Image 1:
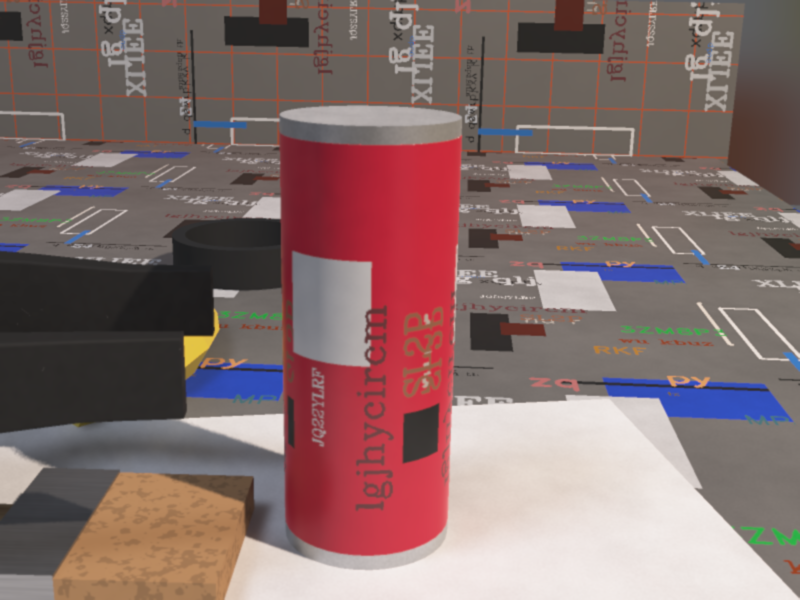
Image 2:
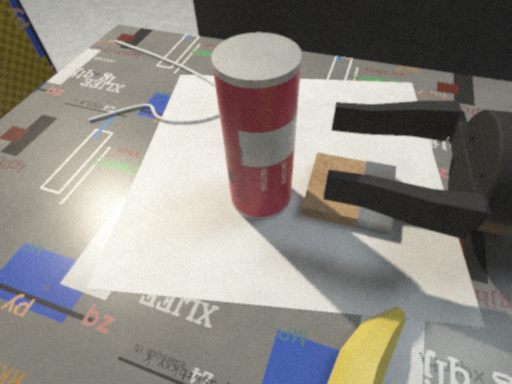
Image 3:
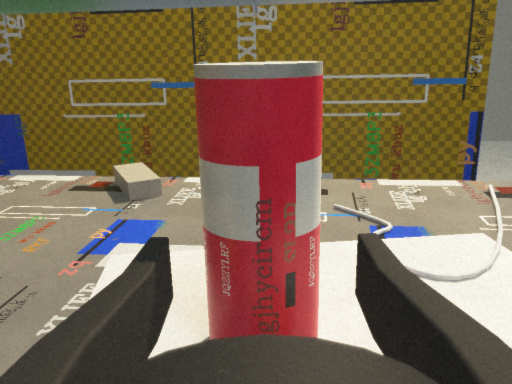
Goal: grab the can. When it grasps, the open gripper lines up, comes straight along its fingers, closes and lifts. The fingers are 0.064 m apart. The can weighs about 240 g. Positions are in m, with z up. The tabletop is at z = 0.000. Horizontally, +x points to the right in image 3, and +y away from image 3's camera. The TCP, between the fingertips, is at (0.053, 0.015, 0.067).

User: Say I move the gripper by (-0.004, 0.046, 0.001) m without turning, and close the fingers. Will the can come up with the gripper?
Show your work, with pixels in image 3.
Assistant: Open fingertips: (181, 220) and (326, 217)
Their height above the table: 0.068 m
Way in: clear.
The fingers overlap it by 0.021 m from their tips.
Width at the pads: 0.051 m
Once gripped, the pads press on it about 15° from head-on.
Weight: about 240 g
Center of mass: (261, 216)
The pads can hold that.
Answer: Yes.

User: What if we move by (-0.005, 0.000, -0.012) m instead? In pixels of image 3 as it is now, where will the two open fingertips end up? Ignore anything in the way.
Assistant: (159, 298) and (341, 295)

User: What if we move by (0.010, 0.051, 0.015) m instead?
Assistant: (212, 186) and (357, 183)
